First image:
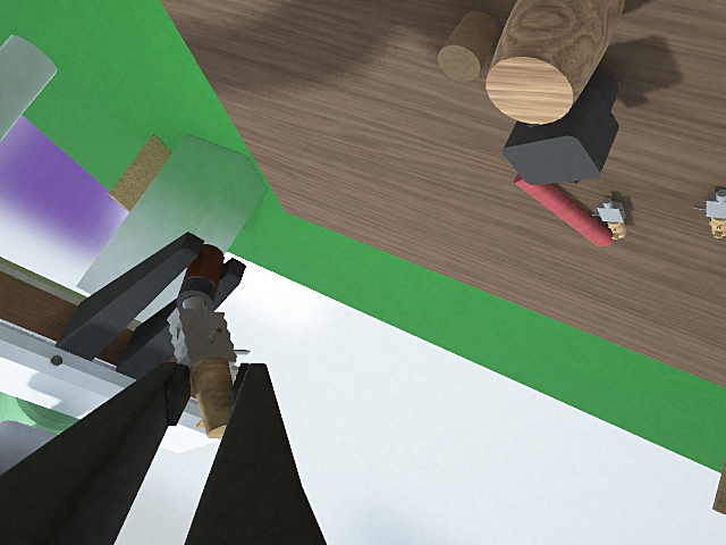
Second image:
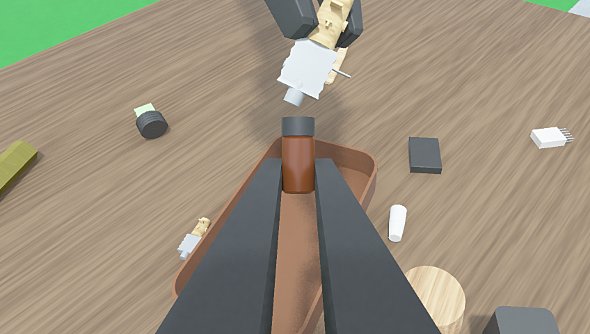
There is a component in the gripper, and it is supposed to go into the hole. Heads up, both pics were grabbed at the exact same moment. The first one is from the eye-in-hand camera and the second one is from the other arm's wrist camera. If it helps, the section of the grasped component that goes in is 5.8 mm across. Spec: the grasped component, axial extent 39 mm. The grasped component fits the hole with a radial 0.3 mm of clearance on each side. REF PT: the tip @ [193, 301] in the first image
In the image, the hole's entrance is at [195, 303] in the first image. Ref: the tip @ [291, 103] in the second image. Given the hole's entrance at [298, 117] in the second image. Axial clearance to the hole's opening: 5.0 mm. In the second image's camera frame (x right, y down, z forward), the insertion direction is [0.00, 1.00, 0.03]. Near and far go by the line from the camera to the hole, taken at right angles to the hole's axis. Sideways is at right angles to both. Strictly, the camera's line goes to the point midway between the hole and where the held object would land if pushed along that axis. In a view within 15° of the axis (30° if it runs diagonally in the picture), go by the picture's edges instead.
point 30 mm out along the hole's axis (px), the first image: [172, 384]
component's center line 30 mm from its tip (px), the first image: [216, 397]
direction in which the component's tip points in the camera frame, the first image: [-0.37, -0.78, 0.50]
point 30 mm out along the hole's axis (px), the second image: [298, 23]
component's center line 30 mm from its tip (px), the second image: [329, 20]
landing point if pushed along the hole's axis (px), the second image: [291, 119]
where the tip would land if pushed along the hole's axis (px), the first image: [196, 290]

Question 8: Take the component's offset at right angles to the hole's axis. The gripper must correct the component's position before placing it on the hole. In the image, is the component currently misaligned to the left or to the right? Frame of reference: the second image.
To the left

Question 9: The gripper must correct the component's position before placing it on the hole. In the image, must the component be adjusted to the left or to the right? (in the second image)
To the right

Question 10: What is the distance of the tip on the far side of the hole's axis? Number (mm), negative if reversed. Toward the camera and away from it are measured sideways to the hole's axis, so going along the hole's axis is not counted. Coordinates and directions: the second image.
4.9

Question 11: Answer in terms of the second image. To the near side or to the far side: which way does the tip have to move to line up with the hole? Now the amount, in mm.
near side, 4.9 mm

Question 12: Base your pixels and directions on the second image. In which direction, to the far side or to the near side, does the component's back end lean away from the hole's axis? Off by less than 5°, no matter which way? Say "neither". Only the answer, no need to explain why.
neither

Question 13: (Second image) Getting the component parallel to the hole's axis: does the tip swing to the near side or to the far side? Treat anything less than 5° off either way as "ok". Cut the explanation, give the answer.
ok

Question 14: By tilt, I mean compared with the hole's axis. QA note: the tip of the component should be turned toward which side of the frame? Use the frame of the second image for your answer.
Right

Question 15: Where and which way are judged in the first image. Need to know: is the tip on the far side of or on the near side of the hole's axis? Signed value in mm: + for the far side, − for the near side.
-5.4

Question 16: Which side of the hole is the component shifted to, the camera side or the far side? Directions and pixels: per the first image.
The camera side, 5.4 mm.
